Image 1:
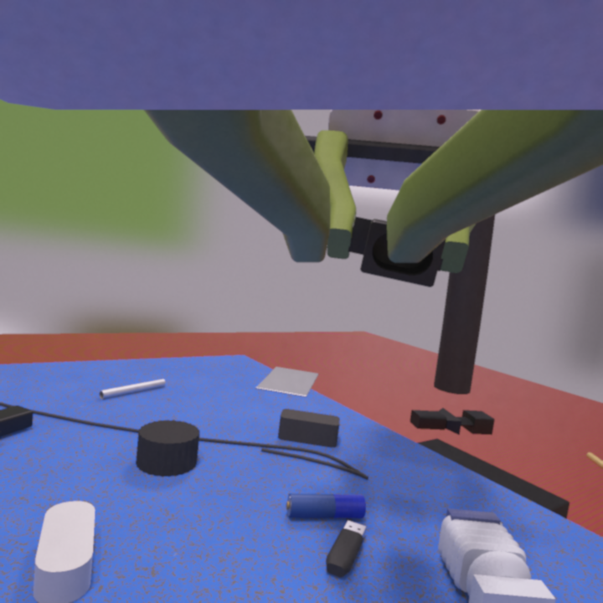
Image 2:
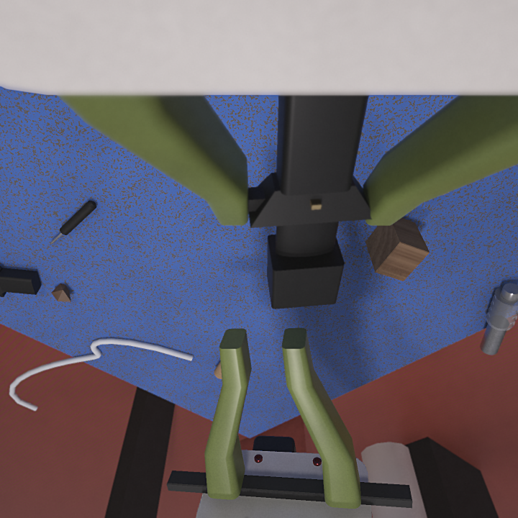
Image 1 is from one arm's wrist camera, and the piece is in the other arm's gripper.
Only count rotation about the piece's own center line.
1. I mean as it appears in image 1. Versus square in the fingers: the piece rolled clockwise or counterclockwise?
Clockwise

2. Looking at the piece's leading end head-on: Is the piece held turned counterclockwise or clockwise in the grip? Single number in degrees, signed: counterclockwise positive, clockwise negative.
-5

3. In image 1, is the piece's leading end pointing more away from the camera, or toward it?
Toward

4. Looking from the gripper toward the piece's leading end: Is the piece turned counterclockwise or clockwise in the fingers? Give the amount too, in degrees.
Counterclockwise, 5°
